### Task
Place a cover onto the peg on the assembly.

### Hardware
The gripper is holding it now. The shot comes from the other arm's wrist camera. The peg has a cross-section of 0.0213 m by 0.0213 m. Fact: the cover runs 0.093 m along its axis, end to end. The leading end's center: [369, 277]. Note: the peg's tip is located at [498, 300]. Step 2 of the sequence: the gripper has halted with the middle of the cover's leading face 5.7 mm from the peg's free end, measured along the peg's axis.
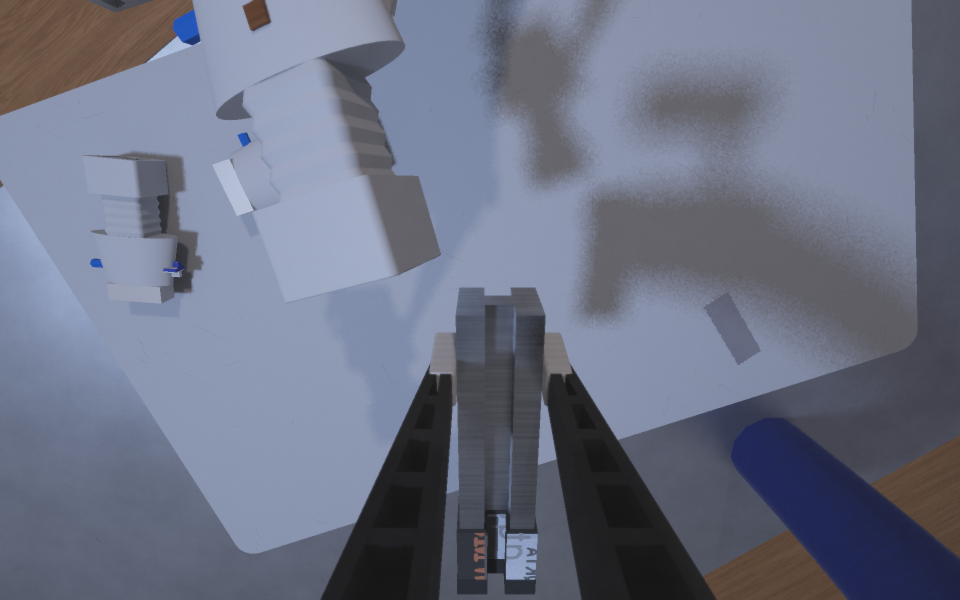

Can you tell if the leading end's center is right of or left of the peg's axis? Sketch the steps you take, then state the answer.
Leading end at [369, 277], peg at [498, 300]
Gap along the axis ≈ 5.7 mm
Pushed straight on, it lands at [370, 298]
Its miss has a component of 127.9 px left
Scale that way ≈ 3.87 px/mm
Offset = 127.9 / 3.87 = 33.0 mm
Answer: Left

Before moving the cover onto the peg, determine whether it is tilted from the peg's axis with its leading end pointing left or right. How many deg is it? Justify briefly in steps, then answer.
Leading end at [369, 277]
50 mm back along its center line: [303, 75]
If it were straight, that would be at [350, 59]
The difference has a component of 55.7 px left
At about 4.51 px/mm, that's 55.7 / 4.51 = 12.4 mm
Its rear end leans asin(12.4 / 50) = 14° that way, so its leading end points right
Answer: 14° right

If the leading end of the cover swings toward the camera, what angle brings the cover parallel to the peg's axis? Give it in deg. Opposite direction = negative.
-11

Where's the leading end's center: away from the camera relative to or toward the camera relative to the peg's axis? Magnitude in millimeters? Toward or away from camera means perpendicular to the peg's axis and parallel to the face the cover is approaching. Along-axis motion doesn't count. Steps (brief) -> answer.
Leading end at [369, 277], peg at [498, 300]
Gap along the axis ≈ 5.7 mm
Pushed straight on, it lands at [370, 298]
Its miss has a component of 6.2 px away from the camera
Scale that way ≈ 1.29 px/mm
Offset = 6.2 / 1.29 = 4.8 mm
Answer: 4.8 mm away

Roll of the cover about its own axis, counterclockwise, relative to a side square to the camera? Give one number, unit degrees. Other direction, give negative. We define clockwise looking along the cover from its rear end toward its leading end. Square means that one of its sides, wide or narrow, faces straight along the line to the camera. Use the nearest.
-31

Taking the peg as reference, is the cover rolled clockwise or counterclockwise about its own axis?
Clockwise
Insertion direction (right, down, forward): [0.00, 0.94, 0.34]
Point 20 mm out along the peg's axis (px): [500, 222]
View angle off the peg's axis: 70°
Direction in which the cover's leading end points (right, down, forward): [0.26, 0.95, 0.18]
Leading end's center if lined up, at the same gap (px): [499, 279]
